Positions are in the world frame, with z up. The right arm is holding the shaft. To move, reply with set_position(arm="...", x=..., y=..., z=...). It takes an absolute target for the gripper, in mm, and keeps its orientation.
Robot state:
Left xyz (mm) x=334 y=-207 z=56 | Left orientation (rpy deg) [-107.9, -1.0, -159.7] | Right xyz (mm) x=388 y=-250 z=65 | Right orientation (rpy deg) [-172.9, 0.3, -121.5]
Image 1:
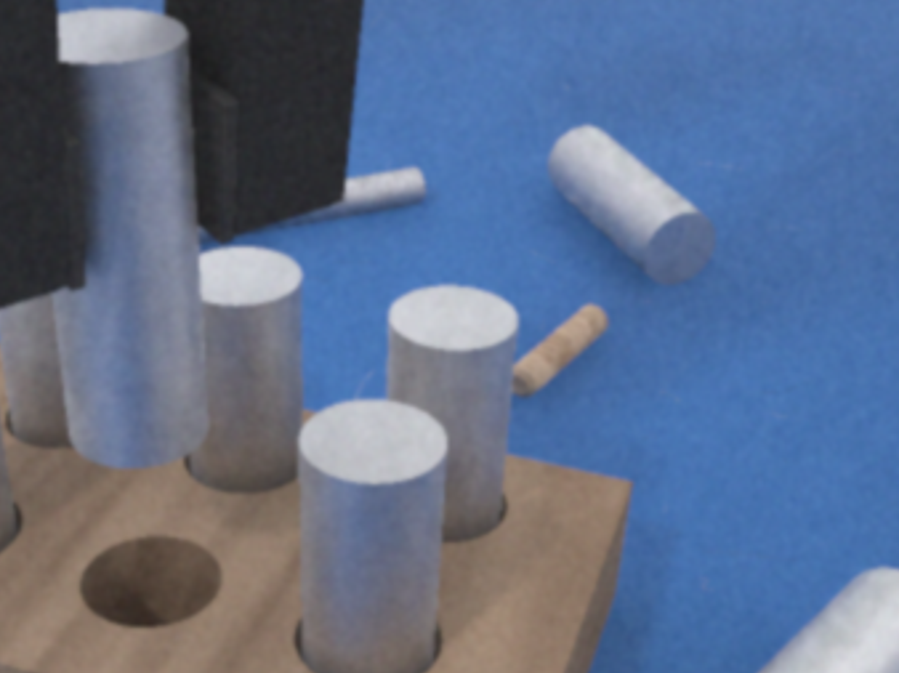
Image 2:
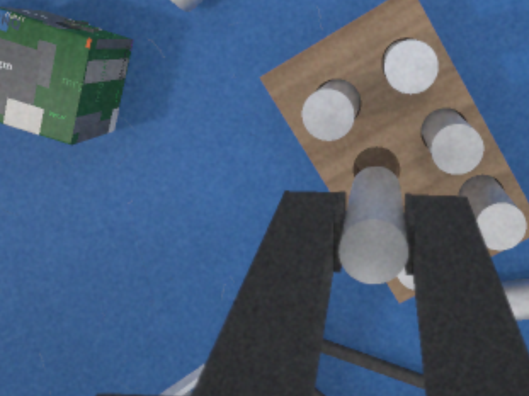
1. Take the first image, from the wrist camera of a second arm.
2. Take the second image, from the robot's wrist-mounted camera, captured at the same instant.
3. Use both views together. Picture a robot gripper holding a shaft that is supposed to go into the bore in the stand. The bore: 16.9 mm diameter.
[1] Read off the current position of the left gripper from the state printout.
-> x=334 y=-207 z=56
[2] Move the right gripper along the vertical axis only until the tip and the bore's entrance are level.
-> set_position(arm="right", x=388, y=-250, z=43)
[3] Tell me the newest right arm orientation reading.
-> [-172.9, 0.3, -121.5]
